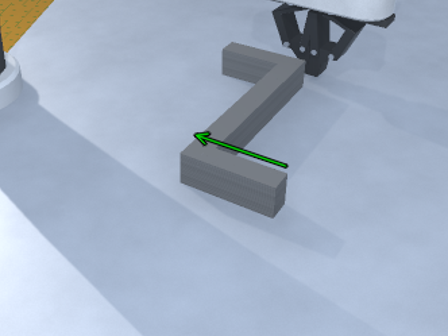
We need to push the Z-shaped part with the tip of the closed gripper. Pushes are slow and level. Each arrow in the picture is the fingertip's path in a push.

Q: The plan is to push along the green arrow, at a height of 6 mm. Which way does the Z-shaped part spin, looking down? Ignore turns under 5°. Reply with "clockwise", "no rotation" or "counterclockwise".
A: clockwise
